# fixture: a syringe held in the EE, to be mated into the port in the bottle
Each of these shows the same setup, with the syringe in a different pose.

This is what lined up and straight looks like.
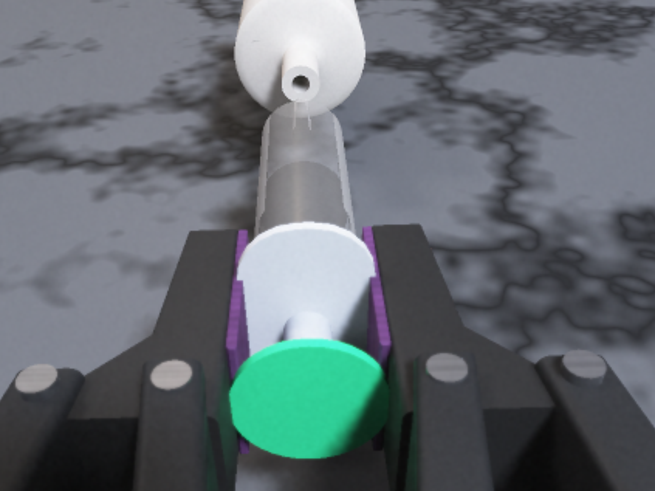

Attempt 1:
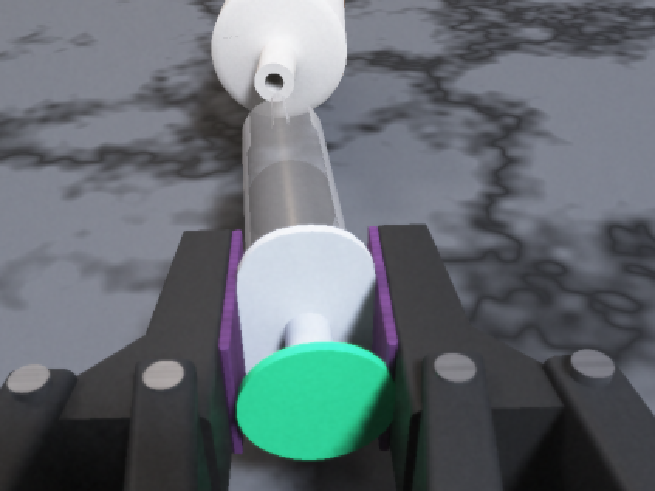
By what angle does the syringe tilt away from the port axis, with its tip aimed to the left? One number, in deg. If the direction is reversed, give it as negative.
6
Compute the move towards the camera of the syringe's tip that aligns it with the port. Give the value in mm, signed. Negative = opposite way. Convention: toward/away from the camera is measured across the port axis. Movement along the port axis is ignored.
1.8
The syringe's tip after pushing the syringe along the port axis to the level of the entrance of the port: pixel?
(279, 90)
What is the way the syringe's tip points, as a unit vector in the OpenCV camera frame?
[-0.07, -0.63, 0.77]
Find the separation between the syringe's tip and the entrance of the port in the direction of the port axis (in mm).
5.9 mm

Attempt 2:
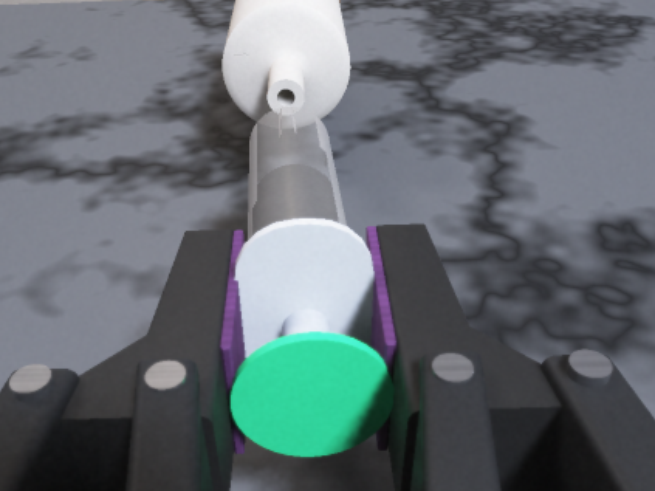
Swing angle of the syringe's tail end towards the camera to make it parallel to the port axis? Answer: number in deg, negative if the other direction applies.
-2
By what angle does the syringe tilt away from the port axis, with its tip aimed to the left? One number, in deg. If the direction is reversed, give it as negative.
2
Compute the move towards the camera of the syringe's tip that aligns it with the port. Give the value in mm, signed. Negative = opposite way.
-2.1
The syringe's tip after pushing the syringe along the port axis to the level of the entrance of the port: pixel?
(286, 89)
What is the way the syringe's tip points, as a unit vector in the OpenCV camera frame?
[-0.05, -0.59, 0.80]
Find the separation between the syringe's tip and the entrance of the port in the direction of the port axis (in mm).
14.3 mm

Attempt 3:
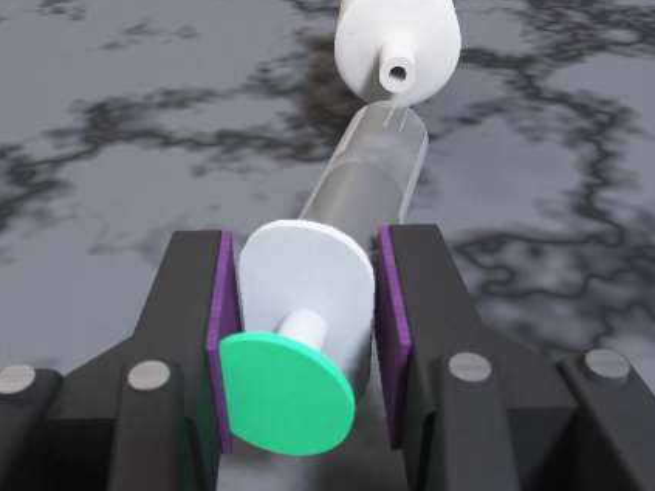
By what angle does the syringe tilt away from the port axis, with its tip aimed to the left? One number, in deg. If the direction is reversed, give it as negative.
-11
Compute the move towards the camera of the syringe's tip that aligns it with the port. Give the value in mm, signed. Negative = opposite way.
-2.2
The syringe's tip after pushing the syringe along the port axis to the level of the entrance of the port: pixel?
(400, 66)
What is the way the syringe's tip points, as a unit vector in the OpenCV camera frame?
[0.29, -0.60, 0.75]
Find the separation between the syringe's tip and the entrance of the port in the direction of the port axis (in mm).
25.4 mm

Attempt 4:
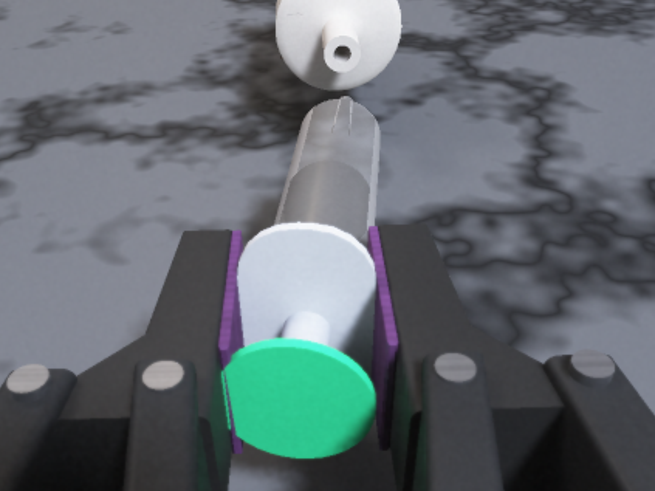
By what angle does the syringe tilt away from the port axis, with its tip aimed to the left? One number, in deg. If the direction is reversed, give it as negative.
-7
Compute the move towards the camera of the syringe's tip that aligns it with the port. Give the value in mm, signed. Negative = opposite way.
2.9
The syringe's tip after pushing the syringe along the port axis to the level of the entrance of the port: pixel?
(340, 65)
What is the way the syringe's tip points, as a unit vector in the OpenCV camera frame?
[0.13, -0.62, 0.78]
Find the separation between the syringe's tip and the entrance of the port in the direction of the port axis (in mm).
24.7 mm

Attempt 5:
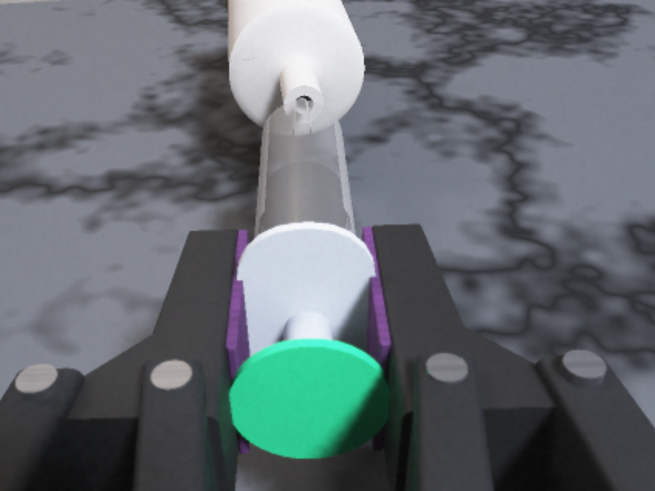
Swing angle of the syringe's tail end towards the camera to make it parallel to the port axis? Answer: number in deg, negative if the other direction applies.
-1
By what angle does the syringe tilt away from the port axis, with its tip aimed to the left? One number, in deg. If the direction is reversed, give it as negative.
-4
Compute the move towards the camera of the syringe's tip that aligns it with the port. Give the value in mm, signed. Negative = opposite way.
-1.3
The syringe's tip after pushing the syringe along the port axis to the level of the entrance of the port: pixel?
(300, 100)
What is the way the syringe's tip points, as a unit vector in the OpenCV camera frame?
[0.00, -0.62, 0.79]
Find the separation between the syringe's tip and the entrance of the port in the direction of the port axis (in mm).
2.3 mm

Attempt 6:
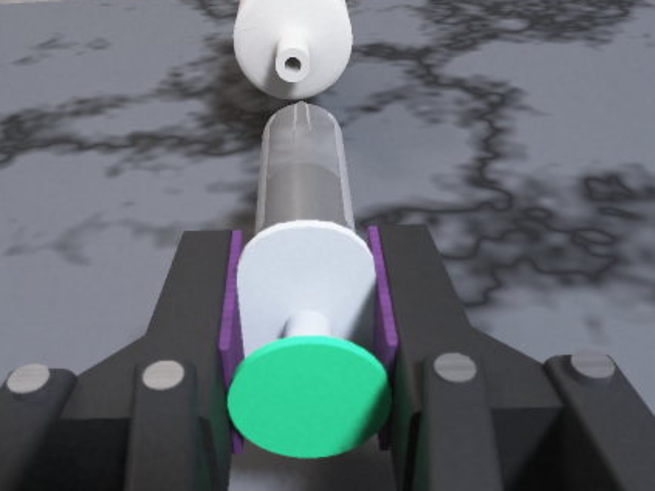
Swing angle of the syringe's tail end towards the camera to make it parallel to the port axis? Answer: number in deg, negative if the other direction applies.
0
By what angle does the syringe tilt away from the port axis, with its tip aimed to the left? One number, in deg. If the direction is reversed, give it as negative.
0
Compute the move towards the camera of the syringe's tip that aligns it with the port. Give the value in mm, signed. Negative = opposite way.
-1.4
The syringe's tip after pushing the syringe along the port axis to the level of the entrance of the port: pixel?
(300, 60)
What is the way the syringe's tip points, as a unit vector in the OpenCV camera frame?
[0.00, -0.61, 0.80]
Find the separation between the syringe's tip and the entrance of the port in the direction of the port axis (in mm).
34.1 mm

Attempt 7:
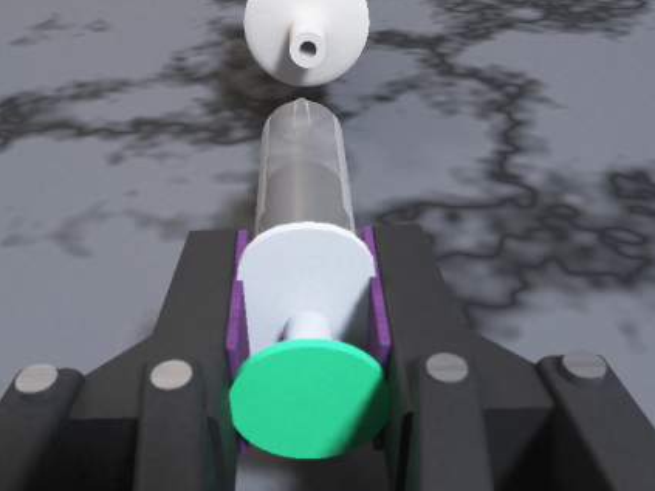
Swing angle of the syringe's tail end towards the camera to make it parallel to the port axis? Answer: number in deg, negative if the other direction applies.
0
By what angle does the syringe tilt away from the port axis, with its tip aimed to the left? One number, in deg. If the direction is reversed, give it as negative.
0
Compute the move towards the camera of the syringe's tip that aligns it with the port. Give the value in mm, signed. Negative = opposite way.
3.8
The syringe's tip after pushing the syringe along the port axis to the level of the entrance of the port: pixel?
(300, 64)
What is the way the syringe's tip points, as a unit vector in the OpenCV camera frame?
[0.00, -0.62, 0.79]
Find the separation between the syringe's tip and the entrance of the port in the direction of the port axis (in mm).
26.7 mm
